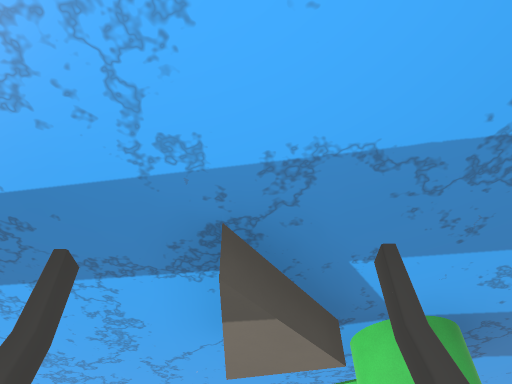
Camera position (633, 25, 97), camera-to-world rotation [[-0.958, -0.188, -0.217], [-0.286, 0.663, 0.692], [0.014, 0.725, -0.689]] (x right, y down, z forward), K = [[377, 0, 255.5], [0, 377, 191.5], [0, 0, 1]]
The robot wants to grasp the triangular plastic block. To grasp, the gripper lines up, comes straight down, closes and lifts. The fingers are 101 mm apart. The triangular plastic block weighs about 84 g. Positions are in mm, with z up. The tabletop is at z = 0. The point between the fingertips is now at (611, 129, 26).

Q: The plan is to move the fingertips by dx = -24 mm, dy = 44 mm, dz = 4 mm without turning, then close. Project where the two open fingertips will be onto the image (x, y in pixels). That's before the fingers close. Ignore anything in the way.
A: (137, 332) and (378, 328)

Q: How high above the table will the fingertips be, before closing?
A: 30 mm

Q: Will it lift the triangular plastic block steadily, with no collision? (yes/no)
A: no

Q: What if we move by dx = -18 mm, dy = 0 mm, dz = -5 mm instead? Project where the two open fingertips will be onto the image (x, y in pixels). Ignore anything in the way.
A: (132, 253) and (418, 248)

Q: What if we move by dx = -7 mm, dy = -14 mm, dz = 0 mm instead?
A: (97, 238) and (421, 233)

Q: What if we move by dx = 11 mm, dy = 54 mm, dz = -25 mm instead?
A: (72, 273) and (286, 269)
